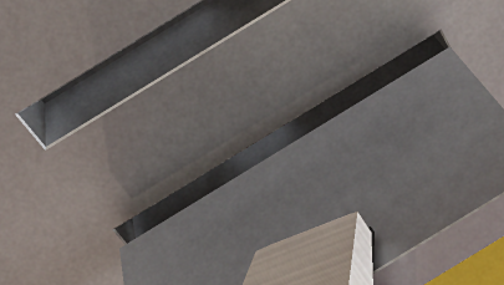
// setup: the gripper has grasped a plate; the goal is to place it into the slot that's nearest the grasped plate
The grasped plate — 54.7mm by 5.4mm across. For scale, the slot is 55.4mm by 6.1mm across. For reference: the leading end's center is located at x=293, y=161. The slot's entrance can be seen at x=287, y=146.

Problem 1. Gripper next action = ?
It's lined up and straight, so slide it straight in.

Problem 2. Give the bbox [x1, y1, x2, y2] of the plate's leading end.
[119, 46, 465, 273]

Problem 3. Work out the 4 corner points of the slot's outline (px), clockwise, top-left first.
x=114, y=229, x=440, y=31, x=457, y=63, x=138, y=258

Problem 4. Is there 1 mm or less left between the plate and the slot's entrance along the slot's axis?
no

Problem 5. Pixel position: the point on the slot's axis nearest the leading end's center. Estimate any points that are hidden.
x=294, y=162

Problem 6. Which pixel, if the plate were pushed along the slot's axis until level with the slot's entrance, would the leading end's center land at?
x=286, y=144

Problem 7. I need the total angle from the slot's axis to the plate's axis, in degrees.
0.4
